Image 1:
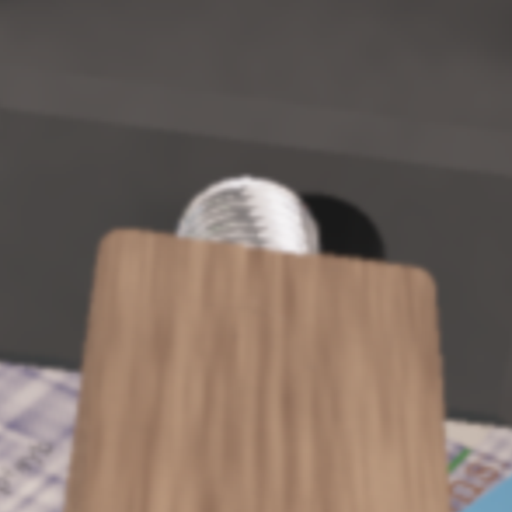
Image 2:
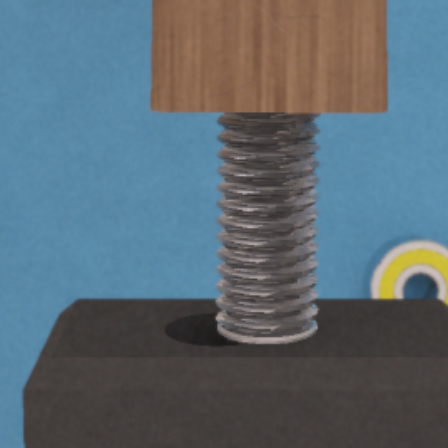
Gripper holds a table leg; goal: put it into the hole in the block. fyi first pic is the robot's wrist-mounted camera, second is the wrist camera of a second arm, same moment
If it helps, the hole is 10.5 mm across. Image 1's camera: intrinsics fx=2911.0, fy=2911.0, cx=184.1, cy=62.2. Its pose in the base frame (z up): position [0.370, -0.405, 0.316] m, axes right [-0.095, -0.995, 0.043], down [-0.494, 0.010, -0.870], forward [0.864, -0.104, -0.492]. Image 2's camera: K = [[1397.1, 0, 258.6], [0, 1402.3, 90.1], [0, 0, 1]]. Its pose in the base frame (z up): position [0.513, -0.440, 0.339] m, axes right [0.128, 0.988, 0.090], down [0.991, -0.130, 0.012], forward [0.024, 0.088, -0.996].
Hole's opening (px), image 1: (311, 260)
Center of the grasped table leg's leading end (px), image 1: (246, 239)
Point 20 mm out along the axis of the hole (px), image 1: (318, 399)
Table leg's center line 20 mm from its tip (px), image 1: (246, 375)
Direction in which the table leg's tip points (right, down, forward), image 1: [0.02, -0.38, 0.93]
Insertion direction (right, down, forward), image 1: [0.02, -0.38, 0.93]
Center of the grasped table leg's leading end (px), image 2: (267, 330)
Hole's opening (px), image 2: (218, 329)
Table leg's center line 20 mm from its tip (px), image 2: (268, 125)
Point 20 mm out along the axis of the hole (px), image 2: (217, 124)
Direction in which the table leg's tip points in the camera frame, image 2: [-0.01, 0.99, 0.14]
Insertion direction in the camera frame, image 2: [0.00, 0.99, 0.14]
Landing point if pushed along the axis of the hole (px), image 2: (267, 332)
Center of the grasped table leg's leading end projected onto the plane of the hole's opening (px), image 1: (246, 238)
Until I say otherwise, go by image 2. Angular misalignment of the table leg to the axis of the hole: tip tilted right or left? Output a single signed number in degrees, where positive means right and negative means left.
0
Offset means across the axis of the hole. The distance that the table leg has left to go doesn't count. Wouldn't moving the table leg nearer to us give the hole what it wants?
No
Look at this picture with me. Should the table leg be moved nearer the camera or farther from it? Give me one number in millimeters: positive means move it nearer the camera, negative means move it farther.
-1 mm
